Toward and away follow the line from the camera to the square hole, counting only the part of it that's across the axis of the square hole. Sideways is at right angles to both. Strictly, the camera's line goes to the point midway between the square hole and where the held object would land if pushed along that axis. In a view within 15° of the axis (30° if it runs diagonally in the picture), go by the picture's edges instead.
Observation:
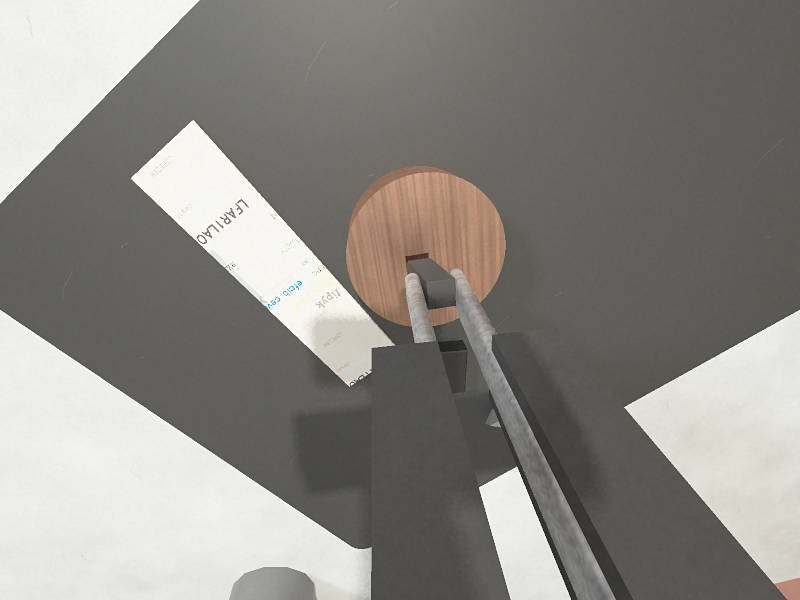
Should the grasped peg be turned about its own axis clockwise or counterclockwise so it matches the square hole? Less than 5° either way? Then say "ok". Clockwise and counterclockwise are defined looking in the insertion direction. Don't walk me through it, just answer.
ok
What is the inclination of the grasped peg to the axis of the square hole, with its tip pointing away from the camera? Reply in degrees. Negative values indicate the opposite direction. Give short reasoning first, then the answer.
If it were straight, the grasped peg would be seen about 22° from end-on
It's seen about 18° from end-on
Its rear end leans 22 - 18 = 4° toward the camera, so its tip points away from the camera
=> 4
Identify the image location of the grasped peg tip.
(419, 270)
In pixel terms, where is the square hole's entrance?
(418, 265)
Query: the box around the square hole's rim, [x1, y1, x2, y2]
[405, 253, 430, 278]
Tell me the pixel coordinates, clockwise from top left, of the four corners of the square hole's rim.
(405, 256), (428, 253), (430, 274), (408, 278)
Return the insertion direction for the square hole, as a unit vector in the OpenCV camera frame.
[-0.10, -0.43, 0.90]
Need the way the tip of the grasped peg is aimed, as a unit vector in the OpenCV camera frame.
[-0.16, -0.31, 0.94]
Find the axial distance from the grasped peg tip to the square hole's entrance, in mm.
5.5 mm
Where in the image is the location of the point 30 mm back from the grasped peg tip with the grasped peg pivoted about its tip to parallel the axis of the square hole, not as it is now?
(432, 301)
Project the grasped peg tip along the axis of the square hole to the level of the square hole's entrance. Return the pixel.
(417, 265)
